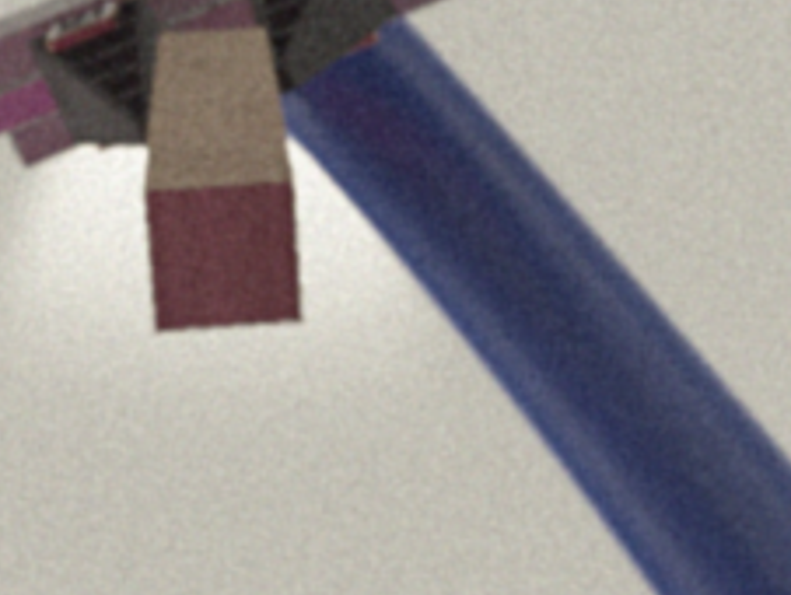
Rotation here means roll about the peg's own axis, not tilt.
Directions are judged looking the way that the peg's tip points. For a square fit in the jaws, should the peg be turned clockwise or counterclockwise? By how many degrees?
clockwise, 19 degrees
